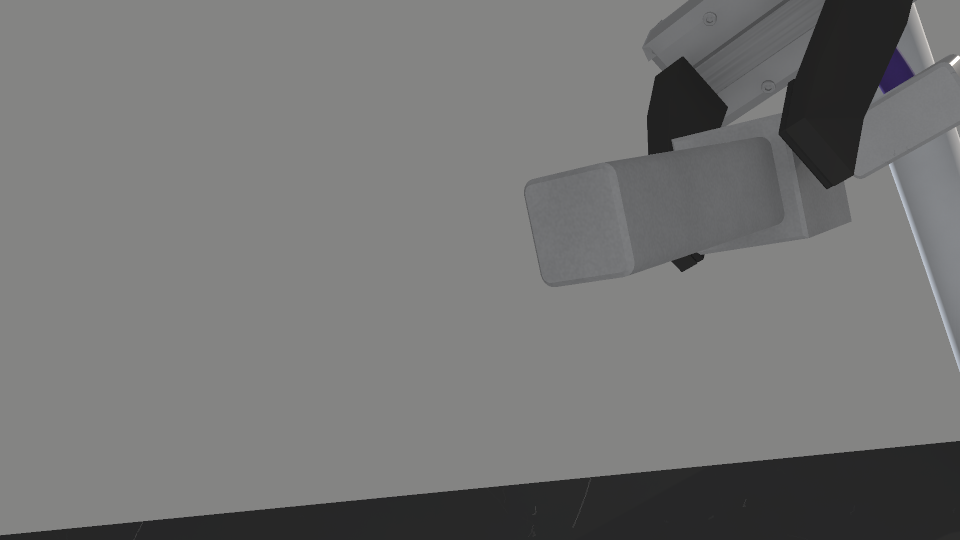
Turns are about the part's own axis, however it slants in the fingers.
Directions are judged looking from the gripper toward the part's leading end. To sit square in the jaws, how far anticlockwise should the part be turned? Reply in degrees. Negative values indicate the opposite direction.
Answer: -19
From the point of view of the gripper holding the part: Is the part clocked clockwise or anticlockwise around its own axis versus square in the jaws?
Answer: anticlockwise
